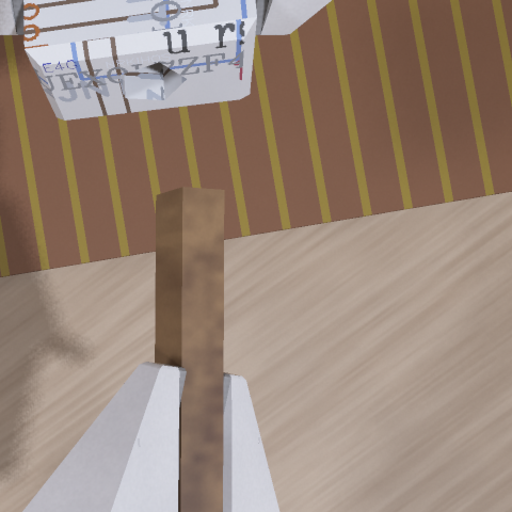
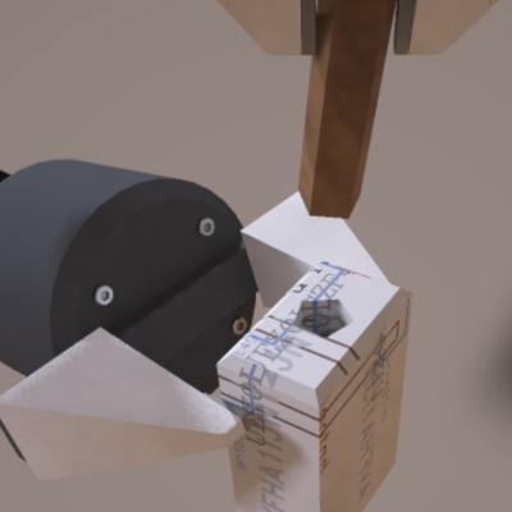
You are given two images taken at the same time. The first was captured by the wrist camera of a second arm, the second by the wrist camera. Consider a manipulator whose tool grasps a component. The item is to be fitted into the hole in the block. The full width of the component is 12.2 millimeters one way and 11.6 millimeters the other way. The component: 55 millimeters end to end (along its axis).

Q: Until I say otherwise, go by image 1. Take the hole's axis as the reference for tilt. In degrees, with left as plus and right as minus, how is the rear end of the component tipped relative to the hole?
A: +4°

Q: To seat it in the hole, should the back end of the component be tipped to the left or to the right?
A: right

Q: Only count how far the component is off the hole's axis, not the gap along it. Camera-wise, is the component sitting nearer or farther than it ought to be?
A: nearer

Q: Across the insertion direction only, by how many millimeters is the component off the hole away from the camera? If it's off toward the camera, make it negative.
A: -2.5 mm

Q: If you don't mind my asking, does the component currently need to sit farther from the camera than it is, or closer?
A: farther

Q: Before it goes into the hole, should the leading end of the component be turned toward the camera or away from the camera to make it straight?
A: away

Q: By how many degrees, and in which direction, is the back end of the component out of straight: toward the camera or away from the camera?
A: 10°, away from the camera

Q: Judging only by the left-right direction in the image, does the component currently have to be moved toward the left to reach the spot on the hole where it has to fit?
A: Yes
